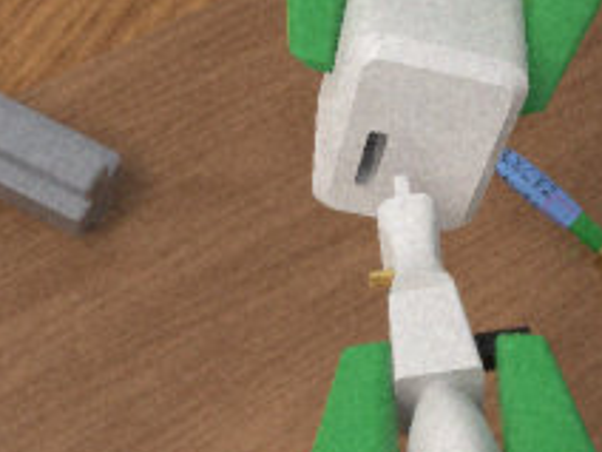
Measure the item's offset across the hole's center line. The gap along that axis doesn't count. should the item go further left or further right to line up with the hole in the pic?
further left
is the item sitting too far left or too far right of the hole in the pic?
too far right
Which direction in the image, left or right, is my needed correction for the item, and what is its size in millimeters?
Left, 3.7 mm
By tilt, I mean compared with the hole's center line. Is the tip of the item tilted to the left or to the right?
The tip is tilted to the left.
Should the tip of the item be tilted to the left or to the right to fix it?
The tip should be tilted to the right.
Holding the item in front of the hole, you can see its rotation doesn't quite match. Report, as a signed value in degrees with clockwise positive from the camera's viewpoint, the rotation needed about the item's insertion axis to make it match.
+18 degrees
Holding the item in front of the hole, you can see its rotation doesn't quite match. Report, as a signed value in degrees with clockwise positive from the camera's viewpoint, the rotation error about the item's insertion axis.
-18 degrees
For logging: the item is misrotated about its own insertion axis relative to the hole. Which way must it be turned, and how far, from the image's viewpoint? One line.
clockwise 18 degrees
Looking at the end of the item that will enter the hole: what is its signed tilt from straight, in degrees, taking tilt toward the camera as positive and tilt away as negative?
2°
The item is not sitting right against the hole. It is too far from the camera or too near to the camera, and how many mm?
Too far from the camera, by 2.4 mm.
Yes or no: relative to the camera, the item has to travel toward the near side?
Yes
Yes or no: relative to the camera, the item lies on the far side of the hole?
Yes
